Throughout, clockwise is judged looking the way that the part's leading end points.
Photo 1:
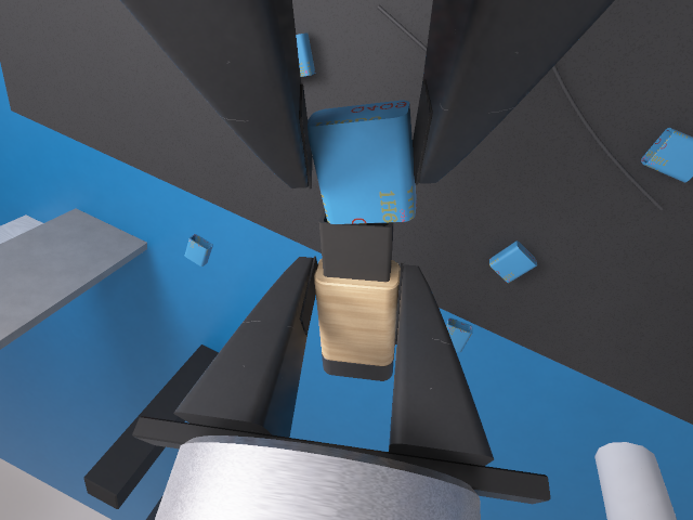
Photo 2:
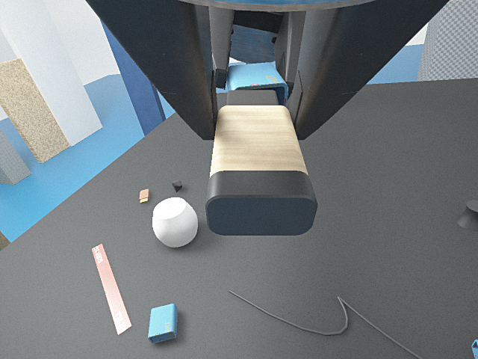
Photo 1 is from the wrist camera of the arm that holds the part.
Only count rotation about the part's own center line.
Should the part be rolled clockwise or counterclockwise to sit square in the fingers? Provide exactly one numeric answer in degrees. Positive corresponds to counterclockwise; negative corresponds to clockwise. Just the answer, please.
+13
